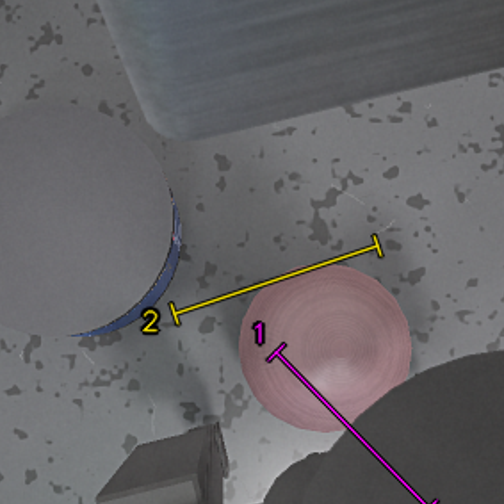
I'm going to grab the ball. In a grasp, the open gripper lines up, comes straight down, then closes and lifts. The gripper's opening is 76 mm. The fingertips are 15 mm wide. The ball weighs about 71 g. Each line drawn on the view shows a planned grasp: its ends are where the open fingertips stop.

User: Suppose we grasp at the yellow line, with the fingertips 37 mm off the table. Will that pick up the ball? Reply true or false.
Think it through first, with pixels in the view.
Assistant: Open fingertips: [174, 313] and [377, 245]
Way in: clear.
The fingers overlap it by 15 mm from their tips.
They meet a corner or a slope.
That's too steep for friction to hold.
Answer: false
